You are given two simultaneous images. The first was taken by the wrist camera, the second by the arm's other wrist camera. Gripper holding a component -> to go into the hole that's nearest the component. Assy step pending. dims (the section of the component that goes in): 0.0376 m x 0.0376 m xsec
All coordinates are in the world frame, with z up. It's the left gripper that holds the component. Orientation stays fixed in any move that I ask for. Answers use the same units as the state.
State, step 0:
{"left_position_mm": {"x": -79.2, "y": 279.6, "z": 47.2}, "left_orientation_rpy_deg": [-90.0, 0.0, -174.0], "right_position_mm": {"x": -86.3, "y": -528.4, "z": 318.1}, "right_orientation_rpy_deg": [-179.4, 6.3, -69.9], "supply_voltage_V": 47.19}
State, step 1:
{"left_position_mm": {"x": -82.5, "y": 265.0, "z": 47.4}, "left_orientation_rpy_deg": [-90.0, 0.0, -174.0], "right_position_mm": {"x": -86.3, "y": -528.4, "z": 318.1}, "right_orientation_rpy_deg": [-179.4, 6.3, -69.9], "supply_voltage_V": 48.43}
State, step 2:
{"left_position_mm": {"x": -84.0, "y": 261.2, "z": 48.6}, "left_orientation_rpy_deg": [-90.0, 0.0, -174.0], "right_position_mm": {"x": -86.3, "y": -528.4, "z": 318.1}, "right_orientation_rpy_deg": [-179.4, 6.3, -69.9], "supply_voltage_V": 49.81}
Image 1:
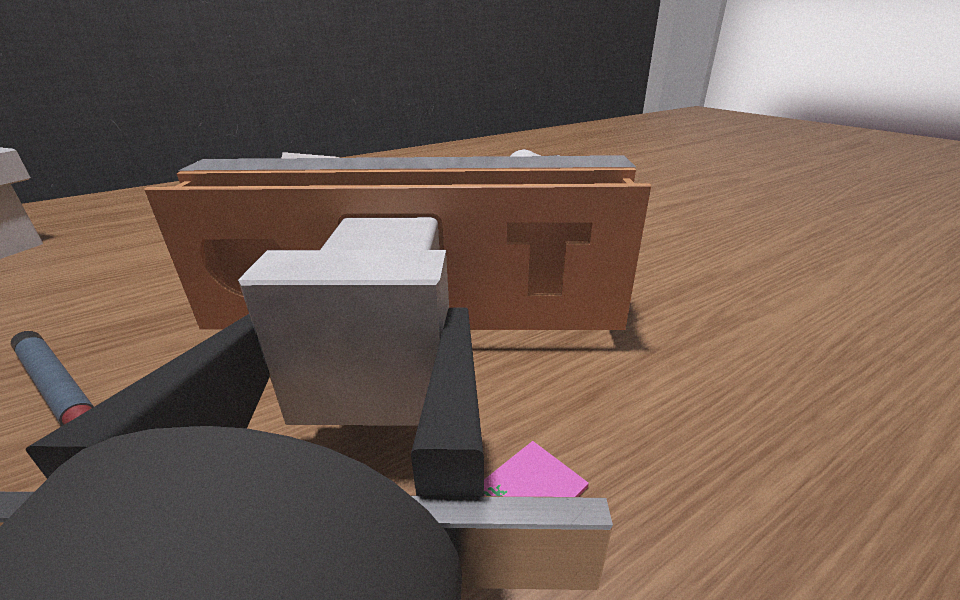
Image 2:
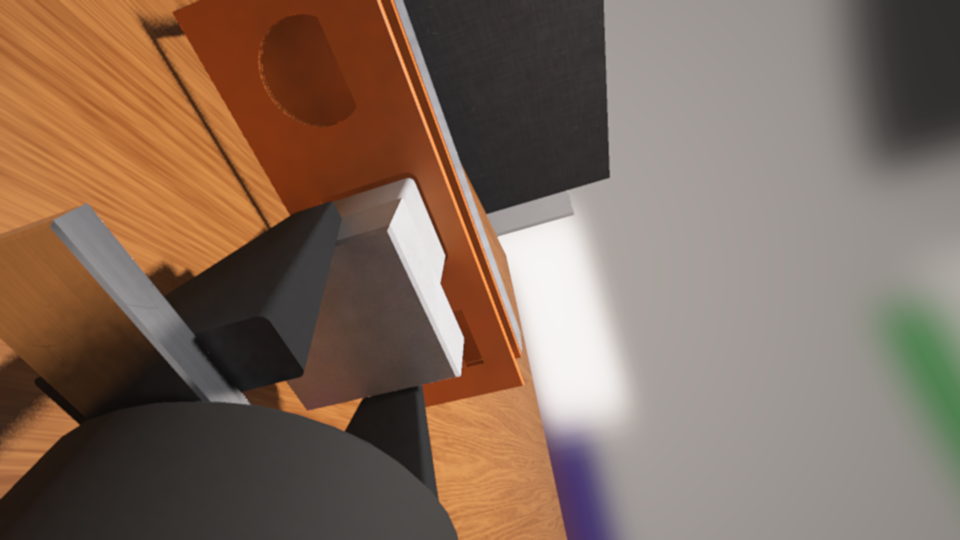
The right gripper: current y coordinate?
-528.4 mm

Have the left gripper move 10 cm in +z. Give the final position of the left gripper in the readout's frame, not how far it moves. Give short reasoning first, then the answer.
Now at {"x": -84.0, "y": 261.2, "z": 48.6}
Move by {"x": 0.0, "y": 0.0, "z": 100.0}
x: -84.0 + 0.0 = -84.0
y: 261.2 + 0.0 = 261.2
z: 48.6 + 100.0 = 148.6
Answer: {"x": -84.0, "y": 261.2, "z": 148.6}
